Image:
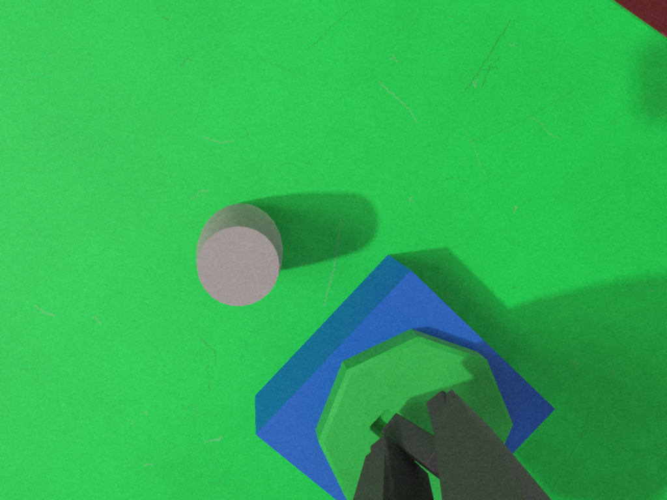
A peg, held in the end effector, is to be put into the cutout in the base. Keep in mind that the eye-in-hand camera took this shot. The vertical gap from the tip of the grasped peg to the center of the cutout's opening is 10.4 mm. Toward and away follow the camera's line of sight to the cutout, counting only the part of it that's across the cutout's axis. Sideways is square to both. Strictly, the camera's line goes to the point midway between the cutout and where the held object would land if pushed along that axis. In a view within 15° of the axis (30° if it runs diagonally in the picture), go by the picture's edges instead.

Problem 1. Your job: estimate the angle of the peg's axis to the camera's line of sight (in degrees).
28.1
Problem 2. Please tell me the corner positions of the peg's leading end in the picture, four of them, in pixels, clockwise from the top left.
(395, 412), (417, 432), (402, 451), (380, 430)
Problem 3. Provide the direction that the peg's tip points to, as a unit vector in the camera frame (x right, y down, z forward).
[-0.29, 0.03, 0.96]
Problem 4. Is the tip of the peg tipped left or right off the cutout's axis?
left
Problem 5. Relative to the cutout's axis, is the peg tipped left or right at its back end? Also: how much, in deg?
12.5° right
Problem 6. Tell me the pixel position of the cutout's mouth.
(390, 428)
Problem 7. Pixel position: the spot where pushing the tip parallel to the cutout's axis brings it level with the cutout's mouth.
(390, 416)
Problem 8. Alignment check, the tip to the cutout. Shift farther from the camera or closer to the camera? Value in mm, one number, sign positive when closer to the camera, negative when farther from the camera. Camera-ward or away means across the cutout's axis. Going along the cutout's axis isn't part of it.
-3.6
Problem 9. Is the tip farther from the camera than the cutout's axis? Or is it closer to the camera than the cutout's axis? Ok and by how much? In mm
3.6 mm closer
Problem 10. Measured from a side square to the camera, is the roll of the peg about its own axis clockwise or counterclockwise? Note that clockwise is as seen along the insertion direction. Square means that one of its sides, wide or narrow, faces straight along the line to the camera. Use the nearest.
clockwise
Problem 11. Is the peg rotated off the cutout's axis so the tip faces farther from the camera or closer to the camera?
farther
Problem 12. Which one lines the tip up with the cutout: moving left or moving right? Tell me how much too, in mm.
2.0 mm left
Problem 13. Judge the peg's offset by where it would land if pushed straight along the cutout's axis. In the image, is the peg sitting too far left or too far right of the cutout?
Right
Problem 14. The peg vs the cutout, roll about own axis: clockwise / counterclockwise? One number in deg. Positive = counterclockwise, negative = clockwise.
-2.2
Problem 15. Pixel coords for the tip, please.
(399, 431)
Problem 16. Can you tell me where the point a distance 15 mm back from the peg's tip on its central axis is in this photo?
(420, 446)
